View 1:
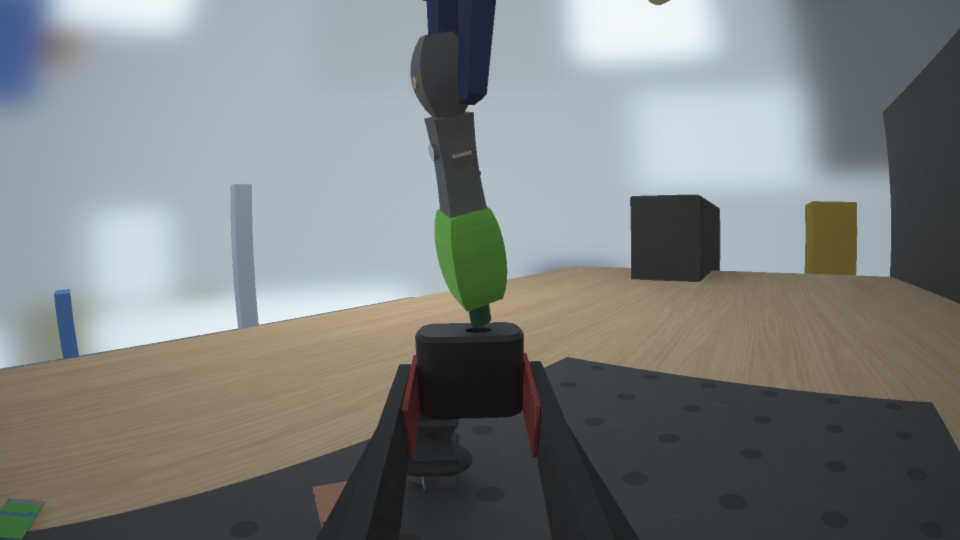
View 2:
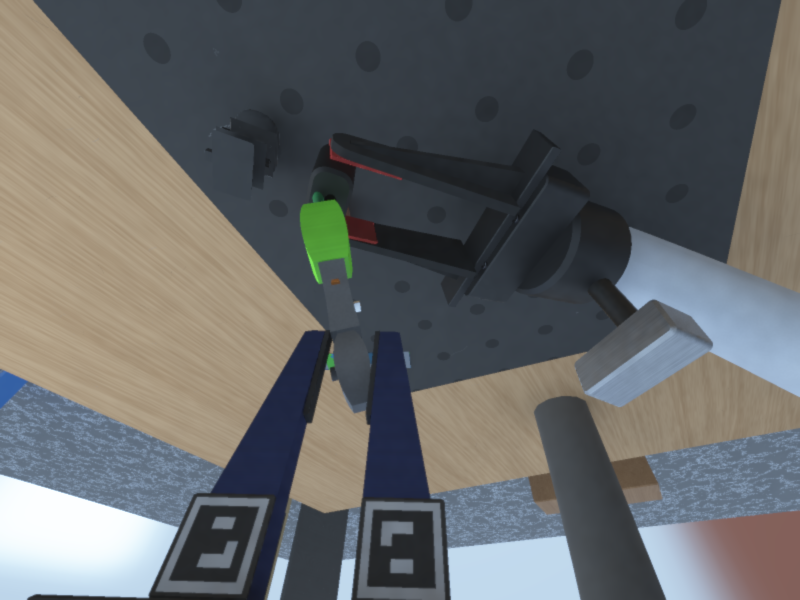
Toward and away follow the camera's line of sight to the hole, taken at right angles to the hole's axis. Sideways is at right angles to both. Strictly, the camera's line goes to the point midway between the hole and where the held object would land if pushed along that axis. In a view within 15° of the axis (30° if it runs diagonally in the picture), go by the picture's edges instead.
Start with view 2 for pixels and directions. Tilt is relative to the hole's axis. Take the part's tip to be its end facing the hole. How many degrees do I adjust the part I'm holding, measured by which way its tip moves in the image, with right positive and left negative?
17°

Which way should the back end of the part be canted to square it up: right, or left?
It should be canted left.

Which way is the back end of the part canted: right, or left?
It's canted right.

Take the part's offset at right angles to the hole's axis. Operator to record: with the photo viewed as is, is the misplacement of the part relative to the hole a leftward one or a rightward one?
Leftward

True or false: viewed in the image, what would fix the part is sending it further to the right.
True

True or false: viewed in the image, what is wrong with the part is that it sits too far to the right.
False

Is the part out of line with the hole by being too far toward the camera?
Yes

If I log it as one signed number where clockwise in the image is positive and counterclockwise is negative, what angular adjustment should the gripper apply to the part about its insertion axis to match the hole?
21°

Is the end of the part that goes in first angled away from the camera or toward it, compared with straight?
toward

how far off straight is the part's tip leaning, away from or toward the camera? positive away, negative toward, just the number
-8°
